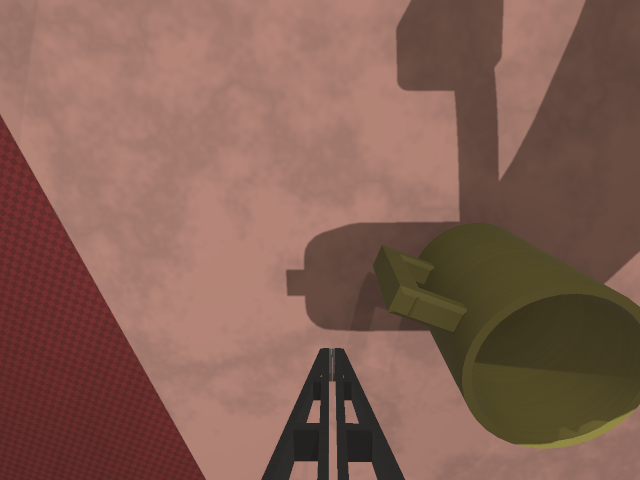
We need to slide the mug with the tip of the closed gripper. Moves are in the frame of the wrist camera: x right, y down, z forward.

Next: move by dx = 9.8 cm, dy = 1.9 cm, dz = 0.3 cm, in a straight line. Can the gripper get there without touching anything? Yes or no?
No
